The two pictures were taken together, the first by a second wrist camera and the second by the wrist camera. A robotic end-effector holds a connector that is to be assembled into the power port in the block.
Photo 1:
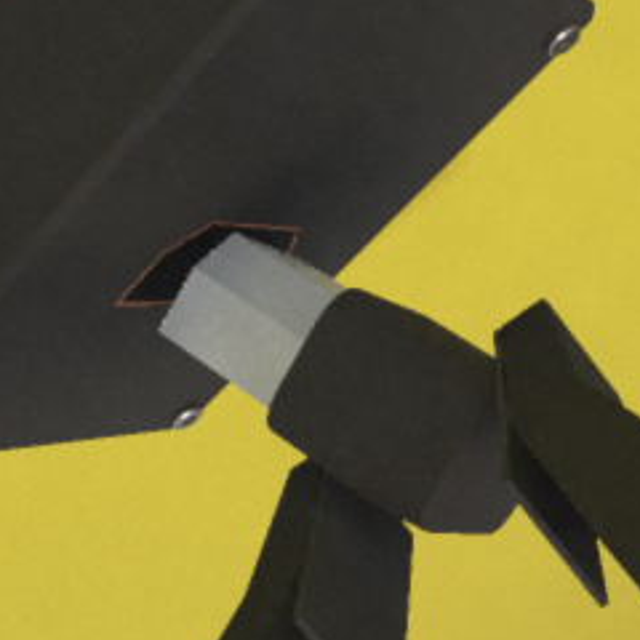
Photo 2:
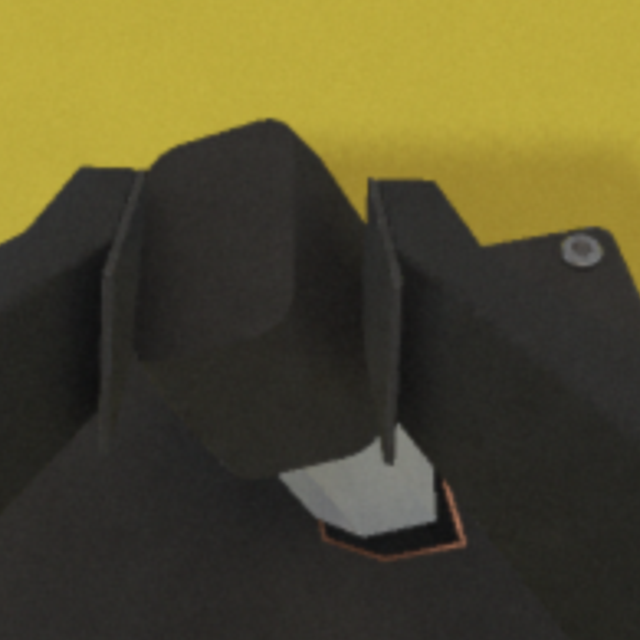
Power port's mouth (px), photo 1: (220, 265)
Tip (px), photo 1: (240, 294)
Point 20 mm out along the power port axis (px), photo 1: (306, 395)
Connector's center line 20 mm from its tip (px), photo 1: (364, 377)
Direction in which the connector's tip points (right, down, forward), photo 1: [-0.78, -0.44, 0.45]
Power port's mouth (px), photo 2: (372, 460)
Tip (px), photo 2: (371, 435)
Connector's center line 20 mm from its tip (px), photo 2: (296, 339)
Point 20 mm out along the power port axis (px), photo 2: (368, 348)
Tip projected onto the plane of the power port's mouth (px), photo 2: (372, 460)
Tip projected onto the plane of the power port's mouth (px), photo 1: (220, 265)
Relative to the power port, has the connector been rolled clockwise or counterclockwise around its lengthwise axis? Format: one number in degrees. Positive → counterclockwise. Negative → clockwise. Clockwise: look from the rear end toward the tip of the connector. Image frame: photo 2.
-11.5
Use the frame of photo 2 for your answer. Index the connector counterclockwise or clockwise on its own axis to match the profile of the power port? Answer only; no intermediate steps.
Counterclockwise
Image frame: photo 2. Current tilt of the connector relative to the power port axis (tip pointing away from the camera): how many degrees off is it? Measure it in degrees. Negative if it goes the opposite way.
3.6
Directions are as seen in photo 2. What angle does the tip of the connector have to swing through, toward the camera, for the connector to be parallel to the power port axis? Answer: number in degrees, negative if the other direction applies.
3.6
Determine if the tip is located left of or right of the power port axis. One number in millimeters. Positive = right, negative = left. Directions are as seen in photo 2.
0
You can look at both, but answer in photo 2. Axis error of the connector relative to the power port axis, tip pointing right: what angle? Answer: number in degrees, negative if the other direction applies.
21.7
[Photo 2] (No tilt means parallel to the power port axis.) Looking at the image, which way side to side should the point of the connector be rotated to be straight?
Left
